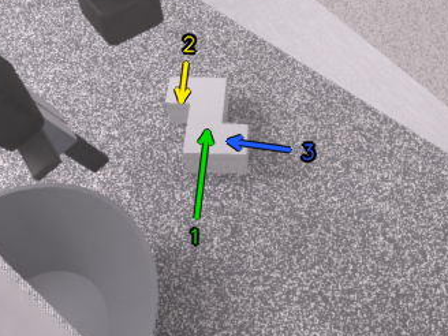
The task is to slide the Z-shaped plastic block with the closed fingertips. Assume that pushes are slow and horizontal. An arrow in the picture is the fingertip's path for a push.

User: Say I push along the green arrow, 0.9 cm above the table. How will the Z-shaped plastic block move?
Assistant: It slides along with almost no turn.
